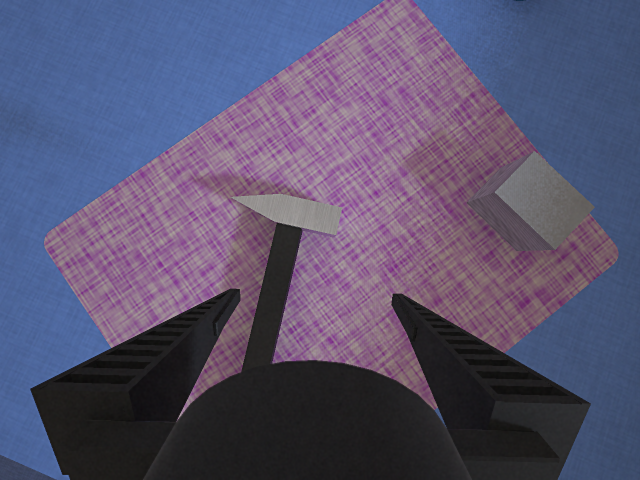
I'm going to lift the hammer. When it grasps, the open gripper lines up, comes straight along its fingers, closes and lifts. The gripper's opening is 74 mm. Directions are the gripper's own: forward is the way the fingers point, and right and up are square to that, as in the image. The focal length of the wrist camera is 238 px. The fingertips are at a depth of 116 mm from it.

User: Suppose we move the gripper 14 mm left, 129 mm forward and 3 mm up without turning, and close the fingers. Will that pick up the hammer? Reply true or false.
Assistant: true

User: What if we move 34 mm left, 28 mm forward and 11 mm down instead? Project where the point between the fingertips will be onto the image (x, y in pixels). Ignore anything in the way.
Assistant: (262, 288)

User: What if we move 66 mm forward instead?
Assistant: (317, 253)
